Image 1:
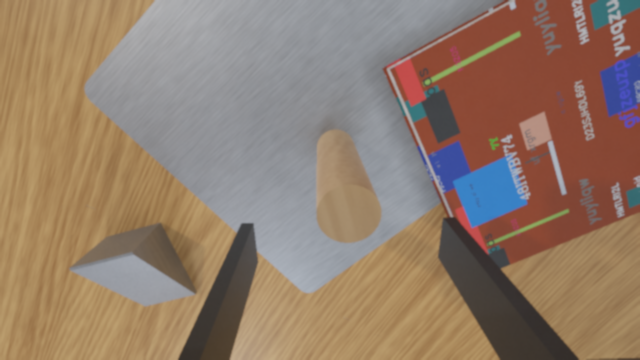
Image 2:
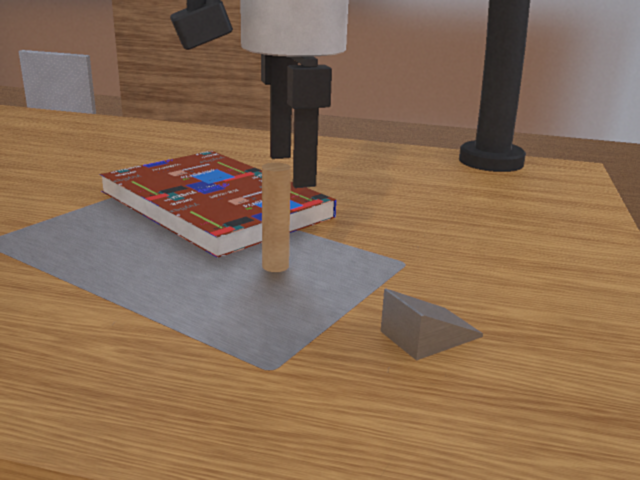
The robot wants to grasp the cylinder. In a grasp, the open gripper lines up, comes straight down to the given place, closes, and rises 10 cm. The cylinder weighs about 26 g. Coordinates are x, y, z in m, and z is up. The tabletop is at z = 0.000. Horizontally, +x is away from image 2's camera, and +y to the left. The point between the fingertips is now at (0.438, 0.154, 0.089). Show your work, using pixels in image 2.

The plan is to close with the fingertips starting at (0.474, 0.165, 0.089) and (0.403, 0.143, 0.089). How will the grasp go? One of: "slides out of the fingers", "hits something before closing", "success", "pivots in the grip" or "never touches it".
Open fingertips: (281, 159) and (303, 186)
Their height above the table: 0.089 m
Way in: clear.
The fingers overlap it by 0.005 m from their tips.
Width at the pads: 0.024 m
Once gripped, the pads press on it about 5° from head-on.
Weight: about 26 g
Center of mass: (275, 218), 0.009 m horizontally from the middle of where it's gripped
The pads can hold that.
Answer: success
